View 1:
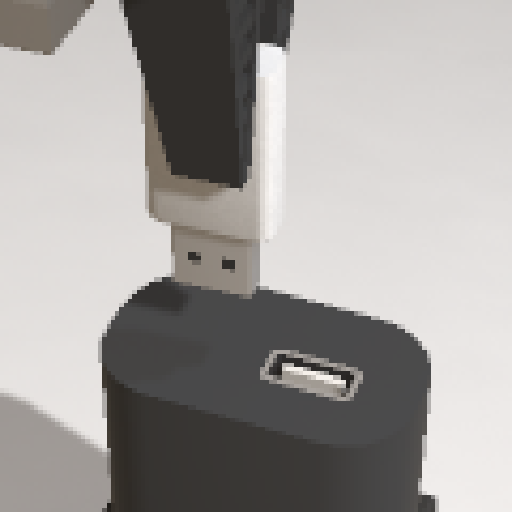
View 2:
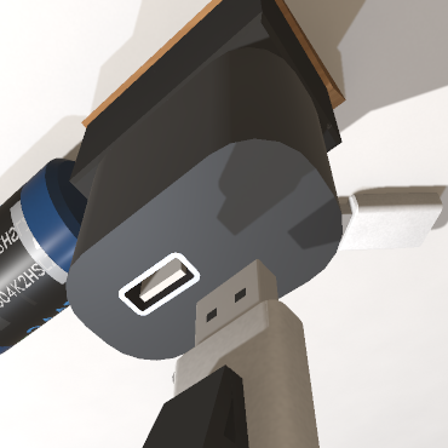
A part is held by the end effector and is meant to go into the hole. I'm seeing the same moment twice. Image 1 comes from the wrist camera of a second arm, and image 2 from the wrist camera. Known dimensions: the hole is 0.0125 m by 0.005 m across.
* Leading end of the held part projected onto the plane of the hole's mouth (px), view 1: (217, 343)
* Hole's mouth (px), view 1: (311, 374)
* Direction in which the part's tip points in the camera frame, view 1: [-0.10, 0.77, 0.63]
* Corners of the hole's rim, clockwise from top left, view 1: (278, 352), (357, 374), (345, 396), (265, 374)
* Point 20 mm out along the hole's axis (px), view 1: (314, 273)

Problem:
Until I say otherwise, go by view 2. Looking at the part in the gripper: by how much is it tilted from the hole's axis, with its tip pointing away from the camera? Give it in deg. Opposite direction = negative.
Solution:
0
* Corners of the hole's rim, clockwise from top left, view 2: (122, 294), (176, 256), (195, 276), (142, 311)

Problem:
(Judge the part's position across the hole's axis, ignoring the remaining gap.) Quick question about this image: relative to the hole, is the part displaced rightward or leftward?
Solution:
It's displaced rightward.

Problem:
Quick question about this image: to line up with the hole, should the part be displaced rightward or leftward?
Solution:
It should be displaced leftward.
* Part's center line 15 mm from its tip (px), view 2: (237, 360)
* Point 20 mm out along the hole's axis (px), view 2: (149, 366)

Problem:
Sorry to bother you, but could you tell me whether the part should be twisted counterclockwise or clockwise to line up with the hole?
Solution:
Clockwise
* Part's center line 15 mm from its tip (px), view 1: (215, 200)
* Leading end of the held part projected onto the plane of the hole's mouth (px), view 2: (234, 242)
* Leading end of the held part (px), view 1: (217, 280)
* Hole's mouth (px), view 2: (158, 285)

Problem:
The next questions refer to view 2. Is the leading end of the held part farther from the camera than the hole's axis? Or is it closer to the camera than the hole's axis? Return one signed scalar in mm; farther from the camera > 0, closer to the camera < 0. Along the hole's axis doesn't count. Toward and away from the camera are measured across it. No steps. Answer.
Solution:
-9.3
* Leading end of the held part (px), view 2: (235, 290)
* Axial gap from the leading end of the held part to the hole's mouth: 12.5 mm

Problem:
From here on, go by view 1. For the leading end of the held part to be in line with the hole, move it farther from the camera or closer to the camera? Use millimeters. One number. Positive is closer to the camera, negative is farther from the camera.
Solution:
+6.8
